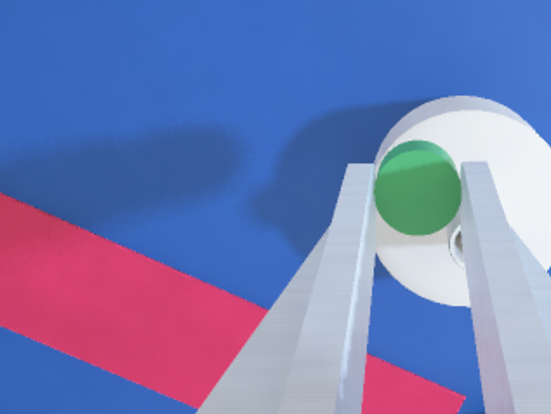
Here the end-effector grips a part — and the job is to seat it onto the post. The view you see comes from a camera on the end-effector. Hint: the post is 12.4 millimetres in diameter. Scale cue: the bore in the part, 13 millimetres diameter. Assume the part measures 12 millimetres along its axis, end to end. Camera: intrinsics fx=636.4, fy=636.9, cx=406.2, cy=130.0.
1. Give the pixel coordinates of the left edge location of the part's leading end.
(378, 185)

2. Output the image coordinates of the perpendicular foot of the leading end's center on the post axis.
(477, 246)

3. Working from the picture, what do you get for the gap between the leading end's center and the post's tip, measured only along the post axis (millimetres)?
0.5 mm

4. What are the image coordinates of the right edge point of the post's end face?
(505, 240)

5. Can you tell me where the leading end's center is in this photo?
(417, 179)

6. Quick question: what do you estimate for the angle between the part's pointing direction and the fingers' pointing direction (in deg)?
11°

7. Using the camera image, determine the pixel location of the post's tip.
(477, 245)

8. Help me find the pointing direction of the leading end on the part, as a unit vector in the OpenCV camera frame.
[0.01, -0.16, 0.99]

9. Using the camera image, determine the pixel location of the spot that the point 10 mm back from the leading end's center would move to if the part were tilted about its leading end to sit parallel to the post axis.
(418, 193)

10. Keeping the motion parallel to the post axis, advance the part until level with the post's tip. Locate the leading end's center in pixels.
(417, 178)

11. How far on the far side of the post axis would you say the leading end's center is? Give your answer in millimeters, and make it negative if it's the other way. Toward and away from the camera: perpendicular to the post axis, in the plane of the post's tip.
-16.8

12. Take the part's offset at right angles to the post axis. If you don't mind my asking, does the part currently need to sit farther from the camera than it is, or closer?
farther
